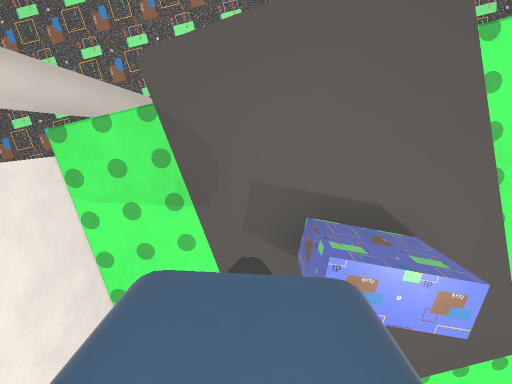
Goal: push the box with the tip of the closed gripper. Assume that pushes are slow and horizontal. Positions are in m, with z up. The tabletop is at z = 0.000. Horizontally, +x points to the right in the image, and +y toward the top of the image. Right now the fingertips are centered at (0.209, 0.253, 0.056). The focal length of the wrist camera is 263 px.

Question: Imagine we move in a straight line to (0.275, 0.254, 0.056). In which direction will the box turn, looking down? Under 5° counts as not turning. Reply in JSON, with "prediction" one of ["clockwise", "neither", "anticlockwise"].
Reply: {"prediction": "clockwise"}
